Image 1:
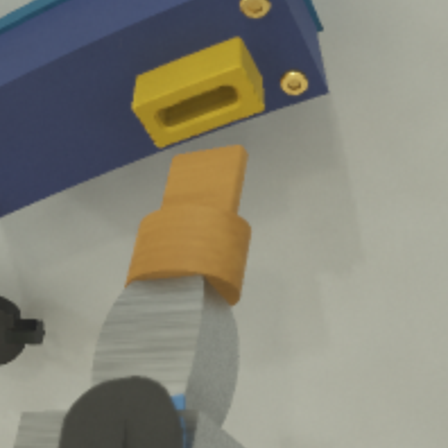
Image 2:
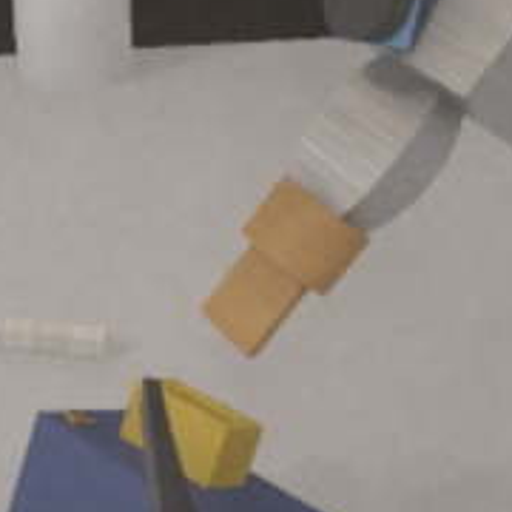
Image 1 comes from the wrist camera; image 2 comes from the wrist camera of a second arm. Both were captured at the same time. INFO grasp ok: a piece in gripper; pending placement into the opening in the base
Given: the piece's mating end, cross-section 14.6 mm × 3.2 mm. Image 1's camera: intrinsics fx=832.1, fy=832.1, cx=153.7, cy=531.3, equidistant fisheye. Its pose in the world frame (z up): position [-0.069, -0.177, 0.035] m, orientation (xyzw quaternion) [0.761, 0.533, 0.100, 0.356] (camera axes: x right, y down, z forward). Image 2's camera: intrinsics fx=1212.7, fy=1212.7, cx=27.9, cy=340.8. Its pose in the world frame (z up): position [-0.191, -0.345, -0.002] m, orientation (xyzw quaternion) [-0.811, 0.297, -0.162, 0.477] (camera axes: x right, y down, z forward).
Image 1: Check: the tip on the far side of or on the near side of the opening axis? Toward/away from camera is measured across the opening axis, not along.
Far side
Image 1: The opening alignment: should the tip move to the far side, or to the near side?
Near side
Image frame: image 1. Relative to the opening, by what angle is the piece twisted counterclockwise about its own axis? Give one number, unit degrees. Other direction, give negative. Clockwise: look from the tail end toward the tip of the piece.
0
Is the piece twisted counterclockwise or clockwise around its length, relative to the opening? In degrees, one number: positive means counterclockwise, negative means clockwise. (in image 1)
0
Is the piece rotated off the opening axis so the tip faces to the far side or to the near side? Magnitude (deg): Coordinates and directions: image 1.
Near side, 18 degrees
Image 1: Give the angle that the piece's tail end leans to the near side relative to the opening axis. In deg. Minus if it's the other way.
-18
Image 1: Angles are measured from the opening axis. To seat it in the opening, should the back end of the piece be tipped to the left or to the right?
right
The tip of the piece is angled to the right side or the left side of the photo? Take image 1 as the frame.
It is angled to the right side.
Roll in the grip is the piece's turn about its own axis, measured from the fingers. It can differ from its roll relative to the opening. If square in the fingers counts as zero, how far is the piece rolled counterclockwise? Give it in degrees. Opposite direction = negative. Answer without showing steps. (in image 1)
+8
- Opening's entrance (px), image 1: [198, 108]
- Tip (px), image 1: [210, 154]
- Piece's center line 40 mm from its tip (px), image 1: [169, 351]
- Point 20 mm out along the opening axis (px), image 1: [195, 168]
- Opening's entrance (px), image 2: [200, 401]
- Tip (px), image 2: [225, 334]
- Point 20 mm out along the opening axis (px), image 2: [234, 299]
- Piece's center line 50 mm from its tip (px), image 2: [404, 108]
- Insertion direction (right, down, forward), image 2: [-0.27, 0.93, 0.25]
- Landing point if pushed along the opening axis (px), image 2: [204, 398]
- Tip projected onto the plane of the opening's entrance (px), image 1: [210, 117]
